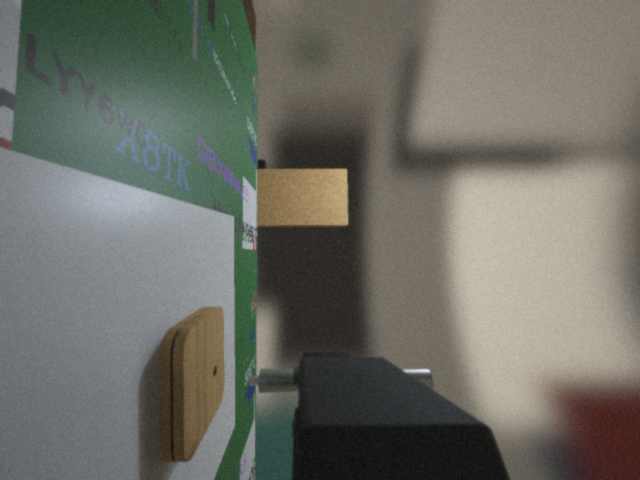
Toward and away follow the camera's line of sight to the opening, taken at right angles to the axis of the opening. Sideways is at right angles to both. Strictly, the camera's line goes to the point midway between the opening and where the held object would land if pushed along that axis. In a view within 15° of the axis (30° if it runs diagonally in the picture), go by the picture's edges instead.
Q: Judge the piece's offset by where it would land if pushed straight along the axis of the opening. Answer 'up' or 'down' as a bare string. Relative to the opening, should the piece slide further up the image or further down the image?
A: up
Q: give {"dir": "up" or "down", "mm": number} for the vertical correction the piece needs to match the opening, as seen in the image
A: {"dir": "up", "mm": 4}
